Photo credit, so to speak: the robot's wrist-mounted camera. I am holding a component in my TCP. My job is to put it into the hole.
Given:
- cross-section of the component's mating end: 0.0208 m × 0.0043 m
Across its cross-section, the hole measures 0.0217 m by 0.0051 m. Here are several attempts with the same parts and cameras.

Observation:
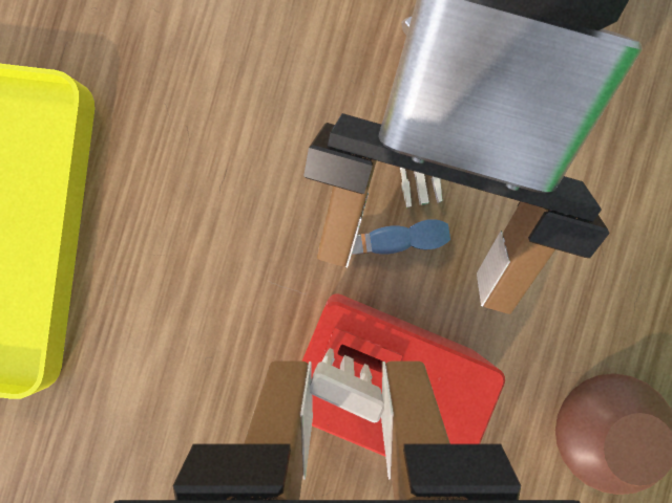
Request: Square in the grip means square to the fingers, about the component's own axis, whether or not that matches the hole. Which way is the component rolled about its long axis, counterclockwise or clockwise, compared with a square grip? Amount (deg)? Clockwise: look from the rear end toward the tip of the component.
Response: clockwise, 24°

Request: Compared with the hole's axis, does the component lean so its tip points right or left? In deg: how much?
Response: 0°

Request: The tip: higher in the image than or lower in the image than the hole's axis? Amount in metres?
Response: lower, 0.0008 m

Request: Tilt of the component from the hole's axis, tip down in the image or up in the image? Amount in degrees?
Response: 0°

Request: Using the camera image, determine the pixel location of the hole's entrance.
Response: (361, 358)

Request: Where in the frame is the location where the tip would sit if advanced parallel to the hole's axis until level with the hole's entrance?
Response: (346, 360)

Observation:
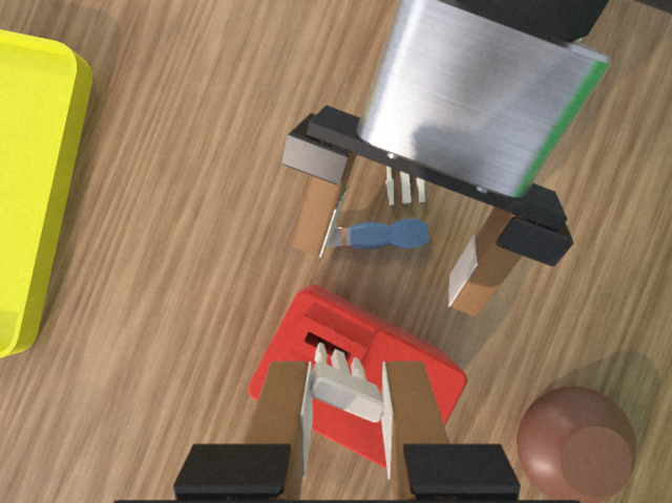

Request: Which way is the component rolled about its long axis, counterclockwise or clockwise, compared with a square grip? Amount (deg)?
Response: clockwise, 25°

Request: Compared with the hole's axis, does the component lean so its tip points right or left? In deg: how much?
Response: left, 6°

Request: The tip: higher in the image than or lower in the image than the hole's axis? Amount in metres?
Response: lower, 0.0021 m

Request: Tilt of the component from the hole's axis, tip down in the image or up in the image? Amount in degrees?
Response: up, 5°

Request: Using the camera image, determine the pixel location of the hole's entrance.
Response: (327, 347)

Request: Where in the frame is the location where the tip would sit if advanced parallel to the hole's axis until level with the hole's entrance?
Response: (337, 352)

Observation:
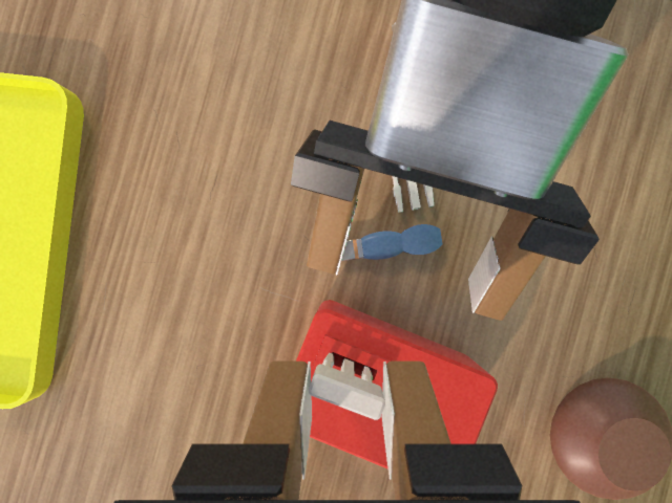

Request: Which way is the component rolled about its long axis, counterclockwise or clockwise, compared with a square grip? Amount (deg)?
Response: clockwise, 20°

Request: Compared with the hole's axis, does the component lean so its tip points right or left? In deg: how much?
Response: 0°

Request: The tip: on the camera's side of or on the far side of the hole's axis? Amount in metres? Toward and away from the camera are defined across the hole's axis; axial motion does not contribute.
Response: camera's side, 0.0008 m

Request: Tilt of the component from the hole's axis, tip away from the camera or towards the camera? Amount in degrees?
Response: away, 2°

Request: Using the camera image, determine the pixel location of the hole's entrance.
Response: (352, 366)

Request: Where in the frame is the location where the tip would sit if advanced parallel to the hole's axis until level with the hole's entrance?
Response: (347, 364)

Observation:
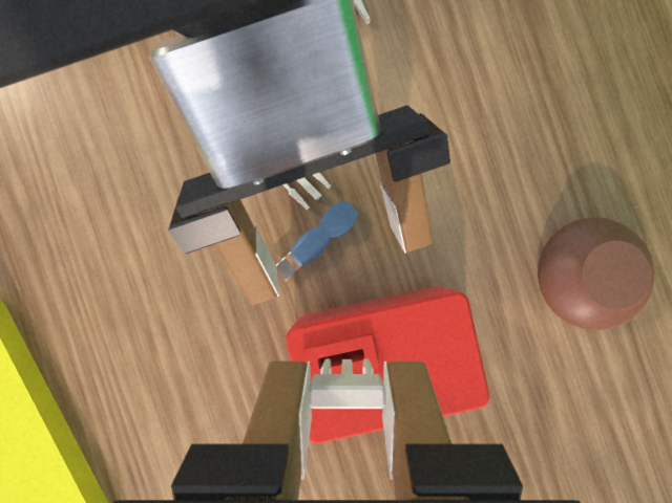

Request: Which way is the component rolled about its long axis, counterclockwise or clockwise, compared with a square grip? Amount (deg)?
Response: 0°

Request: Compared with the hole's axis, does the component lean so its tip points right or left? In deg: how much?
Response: 0°

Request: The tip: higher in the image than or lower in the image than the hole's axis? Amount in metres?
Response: higher, 0.0005 m

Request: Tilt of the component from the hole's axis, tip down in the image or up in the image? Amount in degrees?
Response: down, 2°

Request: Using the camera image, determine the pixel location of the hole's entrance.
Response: (341, 359)

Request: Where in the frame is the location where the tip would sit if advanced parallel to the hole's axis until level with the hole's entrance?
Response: (347, 358)

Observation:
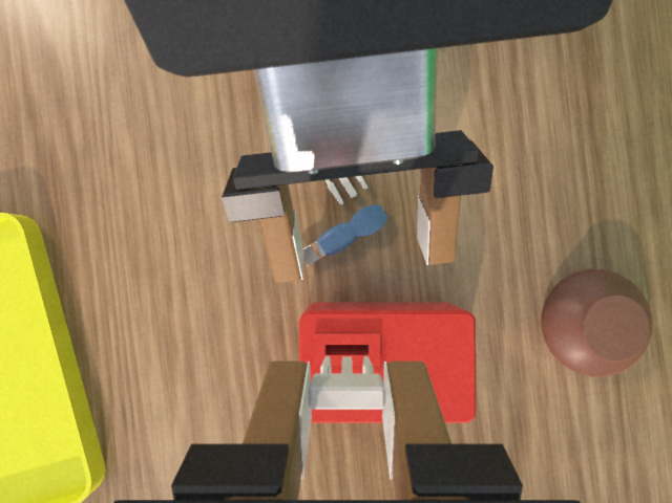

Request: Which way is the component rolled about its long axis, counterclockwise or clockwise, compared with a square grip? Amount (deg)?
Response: 0°

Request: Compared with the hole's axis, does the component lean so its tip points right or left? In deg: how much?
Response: 0°

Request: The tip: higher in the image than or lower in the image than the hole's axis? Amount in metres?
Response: 0.0000 m

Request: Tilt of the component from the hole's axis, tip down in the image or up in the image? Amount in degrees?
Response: 0°

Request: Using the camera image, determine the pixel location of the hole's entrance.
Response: (347, 349)

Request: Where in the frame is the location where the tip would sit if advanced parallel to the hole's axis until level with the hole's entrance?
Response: (347, 349)

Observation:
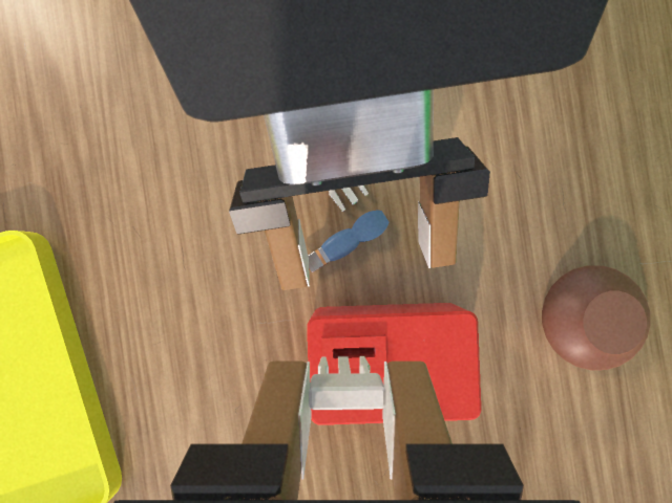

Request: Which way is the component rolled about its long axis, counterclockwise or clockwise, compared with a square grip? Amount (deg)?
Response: 0°

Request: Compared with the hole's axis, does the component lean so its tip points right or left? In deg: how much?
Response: left, 2°

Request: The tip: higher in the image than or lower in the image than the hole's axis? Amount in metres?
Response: higher, 0.0030 m

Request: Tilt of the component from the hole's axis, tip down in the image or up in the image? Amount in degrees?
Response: 0°

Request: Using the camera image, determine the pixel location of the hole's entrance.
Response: (354, 352)

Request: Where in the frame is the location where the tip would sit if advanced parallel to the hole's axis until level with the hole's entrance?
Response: (343, 347)

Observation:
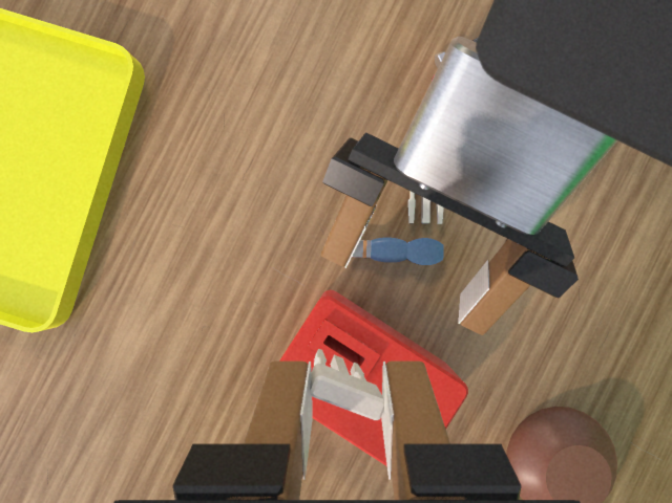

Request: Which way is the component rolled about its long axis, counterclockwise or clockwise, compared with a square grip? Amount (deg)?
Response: clockwise, 23°

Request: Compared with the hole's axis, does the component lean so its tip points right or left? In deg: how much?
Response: left, 6°

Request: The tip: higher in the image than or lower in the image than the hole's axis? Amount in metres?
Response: higher, 0.0008 m

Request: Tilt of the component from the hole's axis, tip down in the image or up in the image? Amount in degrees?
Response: 0°

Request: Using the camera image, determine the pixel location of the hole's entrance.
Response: (344, 350)

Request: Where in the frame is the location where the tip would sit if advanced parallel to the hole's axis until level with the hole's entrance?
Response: (337, 349)

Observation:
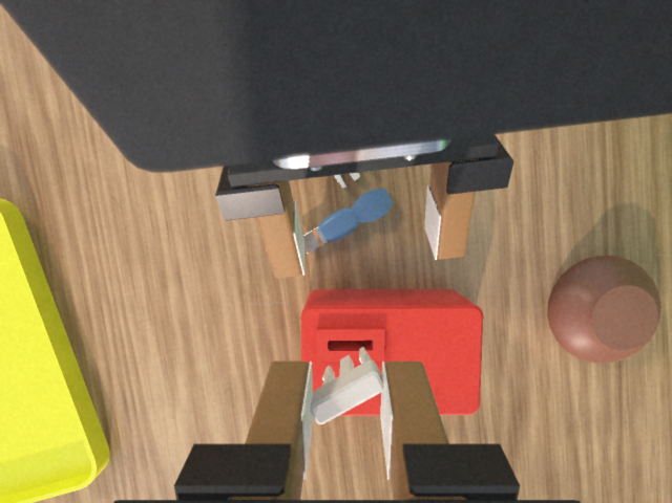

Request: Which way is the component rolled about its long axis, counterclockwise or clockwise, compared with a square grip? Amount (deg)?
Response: counterclockwise, 29°

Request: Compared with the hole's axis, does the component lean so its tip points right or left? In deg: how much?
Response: 0°

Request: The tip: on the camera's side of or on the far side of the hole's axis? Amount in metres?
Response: far side, 0.0012 m

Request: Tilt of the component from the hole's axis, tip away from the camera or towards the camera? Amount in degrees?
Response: away, 7°

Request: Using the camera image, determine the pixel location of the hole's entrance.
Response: (350, 345)

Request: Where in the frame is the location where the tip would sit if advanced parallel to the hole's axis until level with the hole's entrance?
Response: (346, 348)
